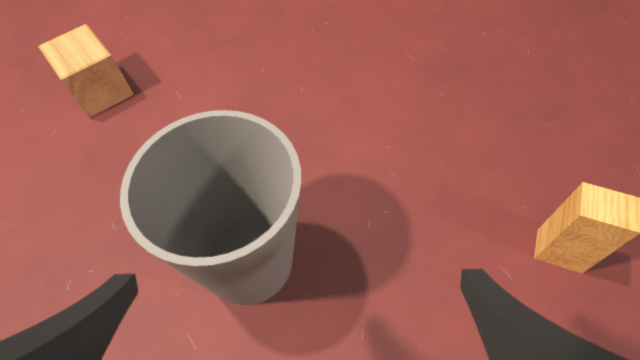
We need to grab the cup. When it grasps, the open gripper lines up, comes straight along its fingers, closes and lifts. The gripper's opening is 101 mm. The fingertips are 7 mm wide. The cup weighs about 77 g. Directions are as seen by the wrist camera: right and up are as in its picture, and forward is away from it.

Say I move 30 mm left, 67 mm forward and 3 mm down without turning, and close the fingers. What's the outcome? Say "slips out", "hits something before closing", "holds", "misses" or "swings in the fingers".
slips out
